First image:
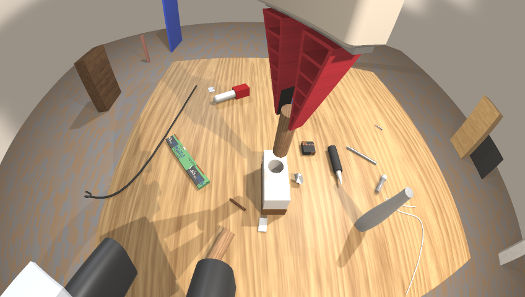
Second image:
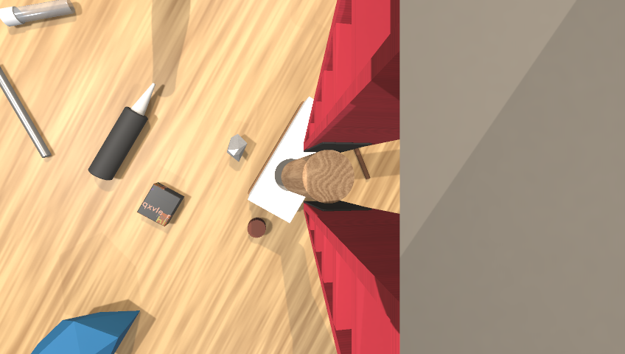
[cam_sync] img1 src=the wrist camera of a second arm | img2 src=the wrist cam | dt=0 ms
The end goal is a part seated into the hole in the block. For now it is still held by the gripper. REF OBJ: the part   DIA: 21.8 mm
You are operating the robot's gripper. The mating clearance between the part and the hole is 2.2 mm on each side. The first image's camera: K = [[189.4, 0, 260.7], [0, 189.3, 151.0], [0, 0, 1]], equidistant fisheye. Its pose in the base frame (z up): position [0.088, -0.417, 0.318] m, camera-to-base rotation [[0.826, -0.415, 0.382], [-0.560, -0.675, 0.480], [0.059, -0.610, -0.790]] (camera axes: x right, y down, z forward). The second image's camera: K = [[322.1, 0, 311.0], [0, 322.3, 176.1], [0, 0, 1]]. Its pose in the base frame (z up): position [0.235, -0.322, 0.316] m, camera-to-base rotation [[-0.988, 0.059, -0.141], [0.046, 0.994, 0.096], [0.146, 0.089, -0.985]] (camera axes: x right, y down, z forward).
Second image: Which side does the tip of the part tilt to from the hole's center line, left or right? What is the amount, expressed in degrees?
Left, 3°
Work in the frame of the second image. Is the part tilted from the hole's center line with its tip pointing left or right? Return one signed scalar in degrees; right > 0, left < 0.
-3
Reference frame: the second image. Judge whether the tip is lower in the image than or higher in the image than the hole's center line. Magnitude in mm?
Higher, 2.7 mm
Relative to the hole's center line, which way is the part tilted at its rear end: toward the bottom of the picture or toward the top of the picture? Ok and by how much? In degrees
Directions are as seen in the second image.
Up, 5°
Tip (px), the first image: (280, 151)
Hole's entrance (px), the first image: (275, 166)
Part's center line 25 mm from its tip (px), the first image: (282, 141)
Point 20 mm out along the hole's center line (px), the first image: (277, 159)
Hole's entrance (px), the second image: (291, 175)
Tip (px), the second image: (297, 176)
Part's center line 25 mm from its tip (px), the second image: (304, 176)
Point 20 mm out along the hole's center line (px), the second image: (293, 177)
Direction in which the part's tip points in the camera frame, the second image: [-0.19, 0.00, 0.98]
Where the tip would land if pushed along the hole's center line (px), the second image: (291, 171)
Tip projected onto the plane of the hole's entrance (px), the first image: (276, 167)
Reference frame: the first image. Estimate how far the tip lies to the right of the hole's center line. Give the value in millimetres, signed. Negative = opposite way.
1.4
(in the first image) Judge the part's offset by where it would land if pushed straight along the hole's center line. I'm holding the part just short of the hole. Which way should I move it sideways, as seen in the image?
Left.
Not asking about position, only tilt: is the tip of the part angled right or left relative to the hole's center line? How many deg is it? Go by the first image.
Left, 2°
